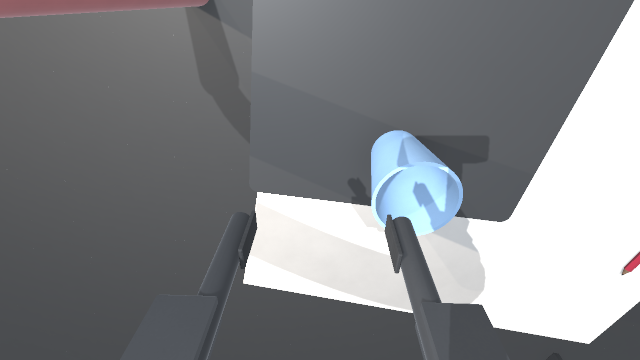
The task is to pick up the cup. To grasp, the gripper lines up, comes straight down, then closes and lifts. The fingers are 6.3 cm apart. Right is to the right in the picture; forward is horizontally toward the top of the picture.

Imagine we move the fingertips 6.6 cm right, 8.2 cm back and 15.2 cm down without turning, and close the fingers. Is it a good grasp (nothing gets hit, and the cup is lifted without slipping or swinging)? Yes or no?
Yes
